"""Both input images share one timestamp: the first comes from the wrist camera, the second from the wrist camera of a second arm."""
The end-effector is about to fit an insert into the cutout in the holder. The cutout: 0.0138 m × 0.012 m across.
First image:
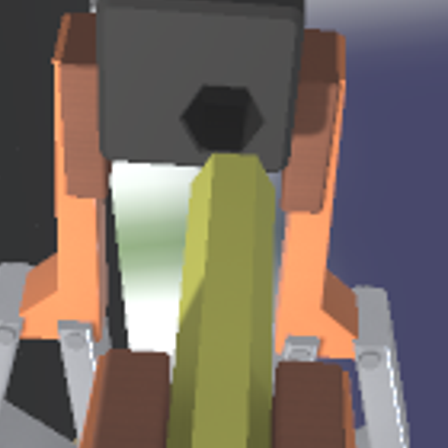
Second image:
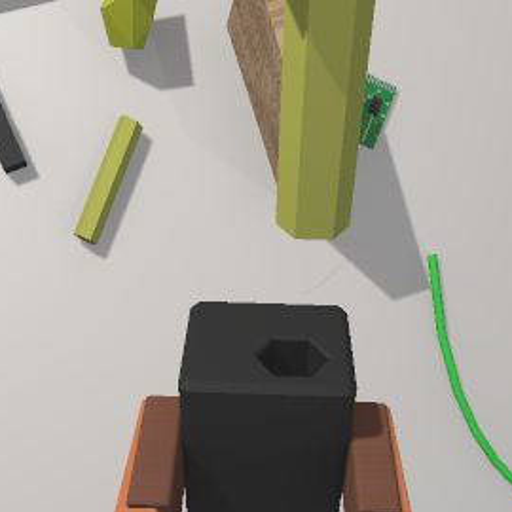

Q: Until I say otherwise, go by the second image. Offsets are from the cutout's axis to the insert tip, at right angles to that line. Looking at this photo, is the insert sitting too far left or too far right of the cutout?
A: It's sitting too far right.
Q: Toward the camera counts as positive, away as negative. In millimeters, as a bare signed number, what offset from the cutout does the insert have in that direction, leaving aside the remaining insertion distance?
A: -4.3
